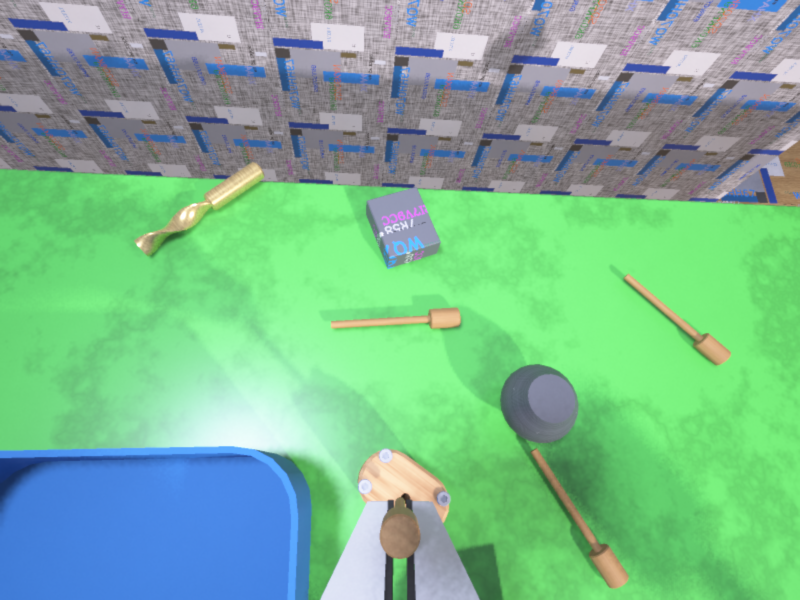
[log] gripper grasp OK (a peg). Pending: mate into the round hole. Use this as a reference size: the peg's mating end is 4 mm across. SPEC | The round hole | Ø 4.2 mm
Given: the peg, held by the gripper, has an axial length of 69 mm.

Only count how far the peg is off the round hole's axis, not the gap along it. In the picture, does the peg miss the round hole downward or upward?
It misses downward in the picture.

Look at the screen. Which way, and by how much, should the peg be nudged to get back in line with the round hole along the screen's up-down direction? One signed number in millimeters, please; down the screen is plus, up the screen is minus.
-1.0 mm

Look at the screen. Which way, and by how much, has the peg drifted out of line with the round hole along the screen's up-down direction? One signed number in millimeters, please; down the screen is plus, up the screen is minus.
+1.0 mm

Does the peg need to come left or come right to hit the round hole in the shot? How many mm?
Right, 3.2 mm

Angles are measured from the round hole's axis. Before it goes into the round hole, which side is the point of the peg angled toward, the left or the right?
It's angled toward the right.

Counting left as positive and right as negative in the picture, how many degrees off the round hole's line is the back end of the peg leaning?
5°

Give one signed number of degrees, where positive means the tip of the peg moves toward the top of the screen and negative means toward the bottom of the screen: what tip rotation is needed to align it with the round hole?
-3

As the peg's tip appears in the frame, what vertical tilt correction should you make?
Tip tilted down
